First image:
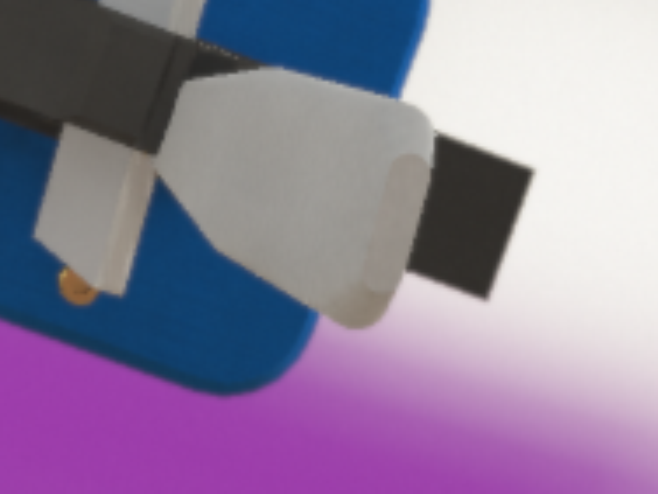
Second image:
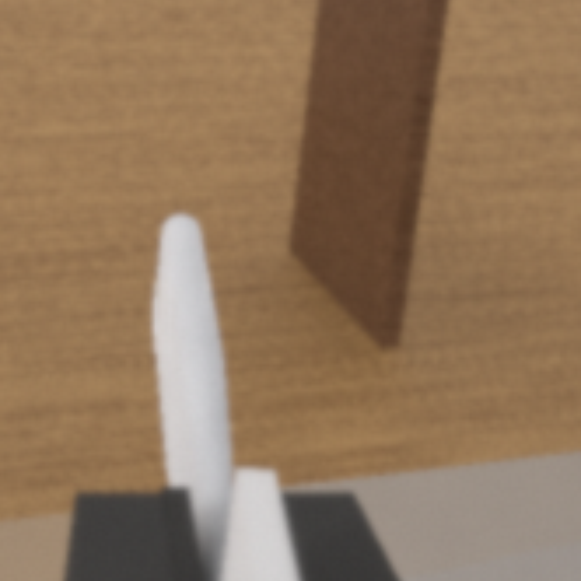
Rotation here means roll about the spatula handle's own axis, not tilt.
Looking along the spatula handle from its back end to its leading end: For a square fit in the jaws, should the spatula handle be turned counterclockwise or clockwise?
counterclockwise
